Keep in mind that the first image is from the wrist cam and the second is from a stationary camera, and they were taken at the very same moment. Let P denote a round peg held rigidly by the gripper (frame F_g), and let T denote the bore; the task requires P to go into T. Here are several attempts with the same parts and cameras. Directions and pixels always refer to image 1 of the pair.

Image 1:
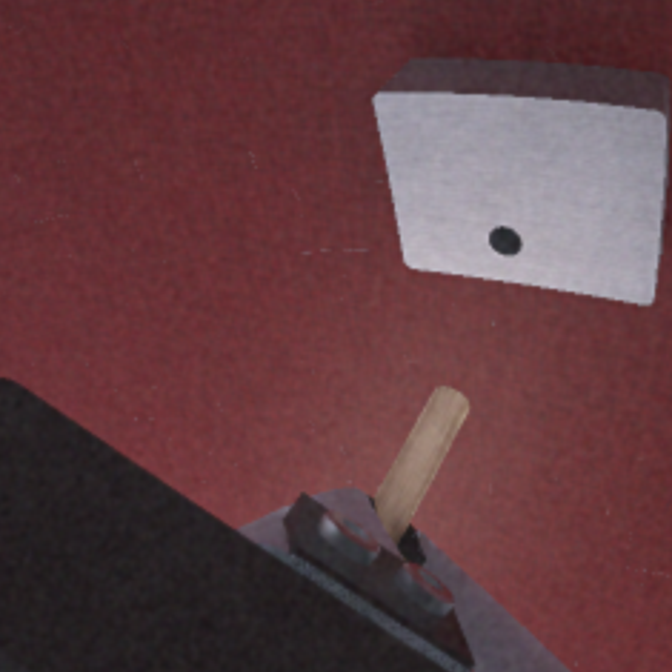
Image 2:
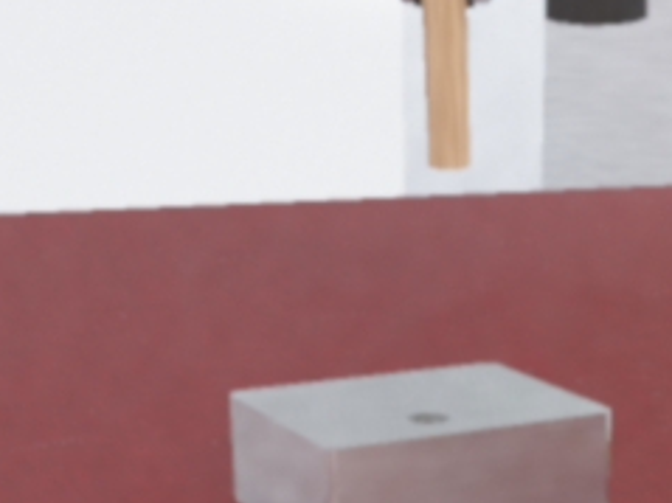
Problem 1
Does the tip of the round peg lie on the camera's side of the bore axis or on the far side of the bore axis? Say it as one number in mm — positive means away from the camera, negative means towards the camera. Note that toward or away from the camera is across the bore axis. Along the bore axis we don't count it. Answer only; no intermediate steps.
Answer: 6.2
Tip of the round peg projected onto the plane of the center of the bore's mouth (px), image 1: (512, 262)
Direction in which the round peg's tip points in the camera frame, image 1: [0.51, -0.80, 0.30]

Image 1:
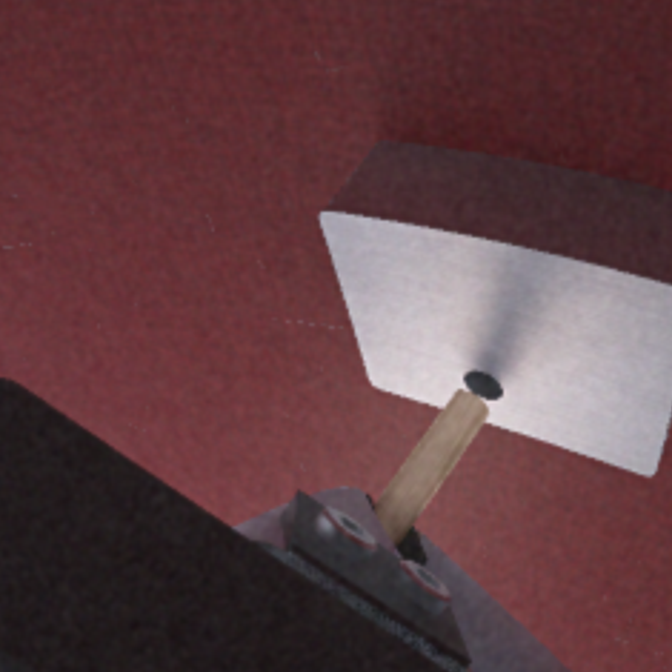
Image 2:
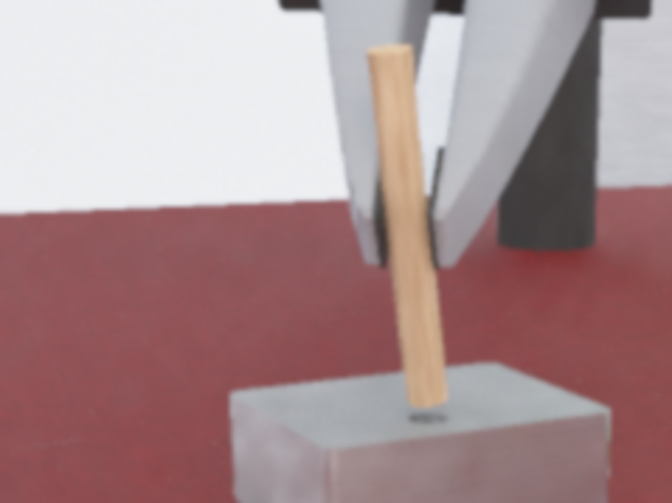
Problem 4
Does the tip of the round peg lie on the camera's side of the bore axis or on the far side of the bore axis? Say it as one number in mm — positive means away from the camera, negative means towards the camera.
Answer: 1.4
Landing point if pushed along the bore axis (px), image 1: (480, 387)
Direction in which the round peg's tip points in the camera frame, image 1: [0.61, -0.78, 0.15]

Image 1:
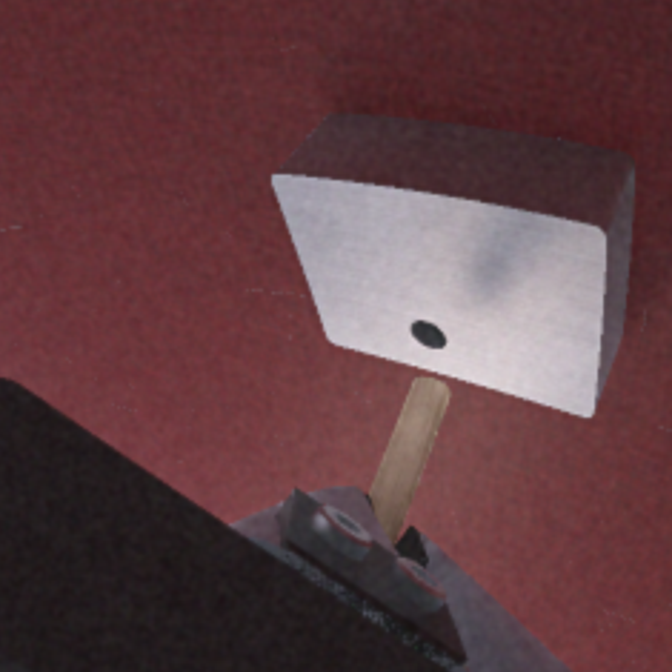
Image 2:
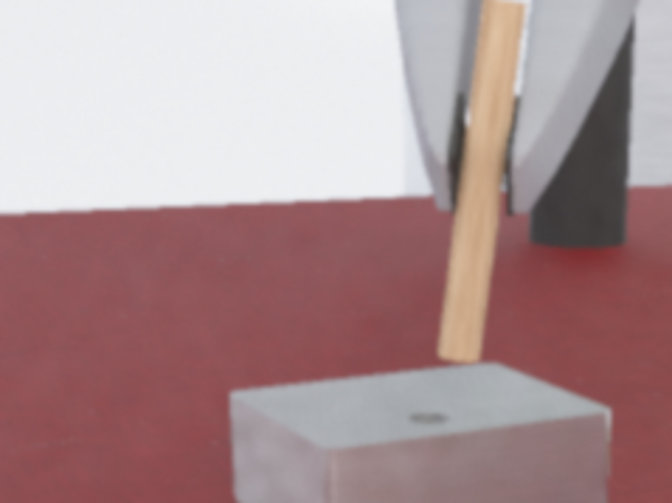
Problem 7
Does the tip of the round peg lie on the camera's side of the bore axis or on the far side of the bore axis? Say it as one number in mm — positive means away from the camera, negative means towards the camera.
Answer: -1.5
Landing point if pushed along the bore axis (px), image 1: (455, 346)
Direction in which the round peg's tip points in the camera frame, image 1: [0.40, -0.86, 0.32]

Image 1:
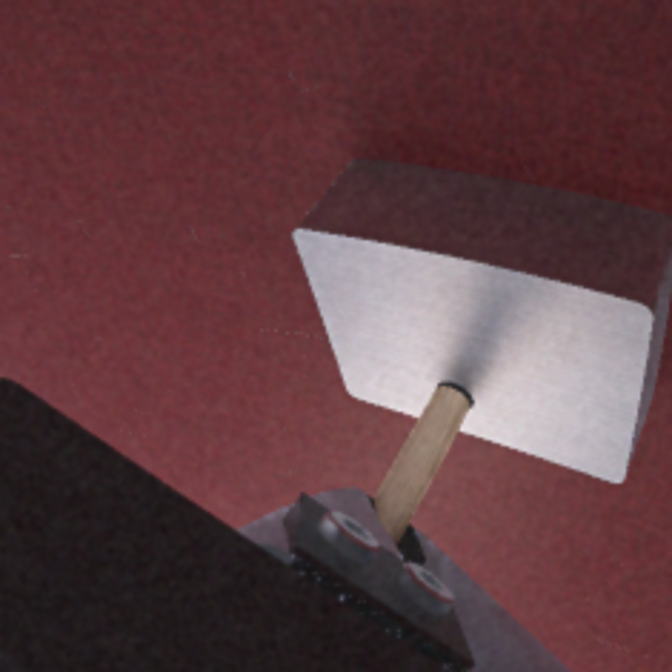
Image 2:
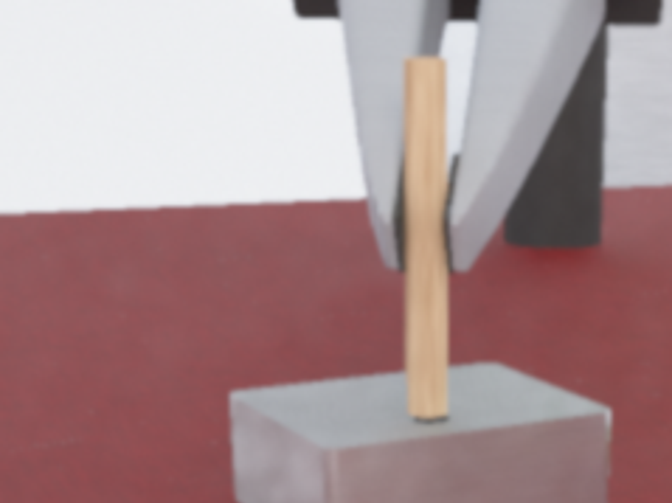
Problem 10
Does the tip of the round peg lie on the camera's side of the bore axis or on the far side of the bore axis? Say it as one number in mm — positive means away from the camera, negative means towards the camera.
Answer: -0.1
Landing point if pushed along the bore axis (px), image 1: (454, 395)
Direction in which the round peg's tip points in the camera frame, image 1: [0.51, -0.80, 0.30]

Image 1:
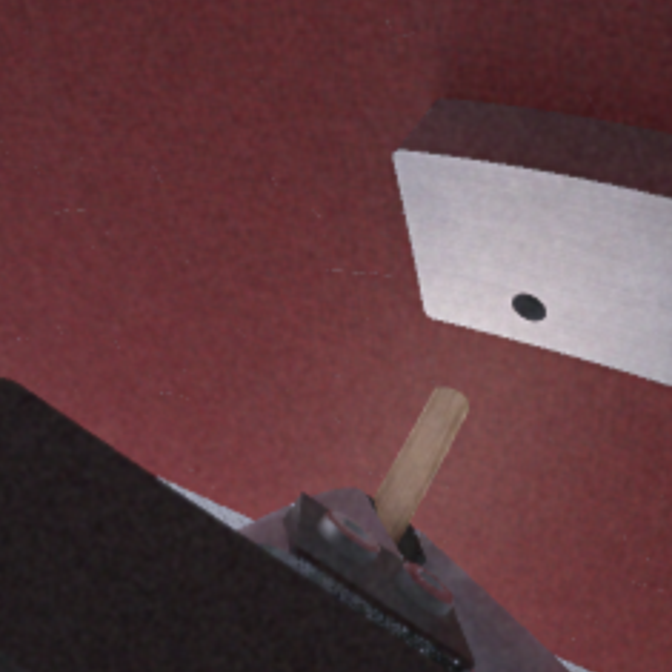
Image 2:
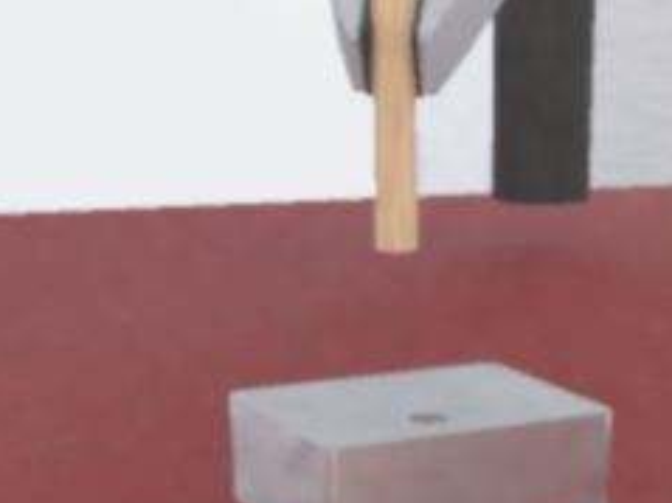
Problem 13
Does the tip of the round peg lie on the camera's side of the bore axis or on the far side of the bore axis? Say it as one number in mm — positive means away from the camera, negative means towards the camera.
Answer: -1.6
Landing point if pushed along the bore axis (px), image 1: (507, 292)
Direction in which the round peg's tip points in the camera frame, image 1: [0.51, -0.80, 0.31]

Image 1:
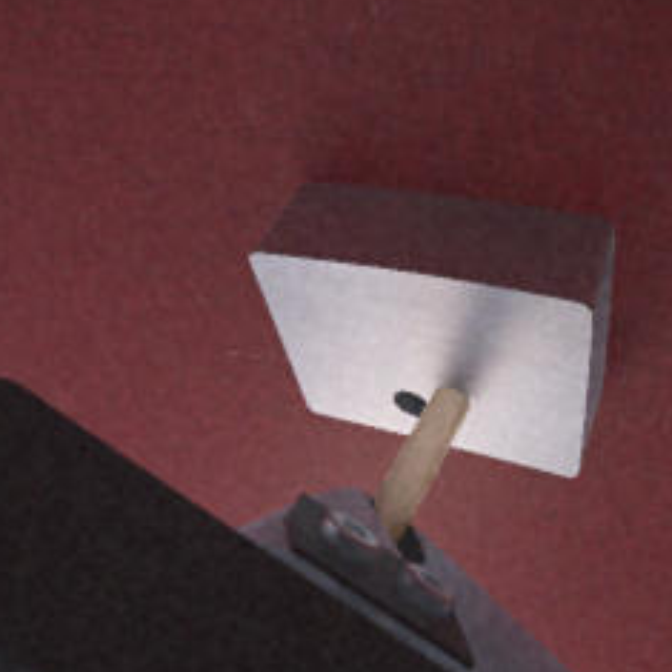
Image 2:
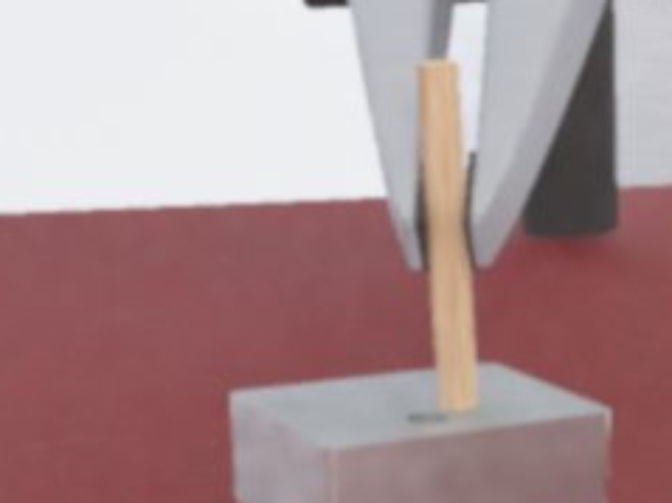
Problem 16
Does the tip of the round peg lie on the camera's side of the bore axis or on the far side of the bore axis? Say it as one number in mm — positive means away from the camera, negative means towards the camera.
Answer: -10.6
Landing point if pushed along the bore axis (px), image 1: (452, 398)
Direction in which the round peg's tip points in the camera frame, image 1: [0.51, -0.80, 0.30]
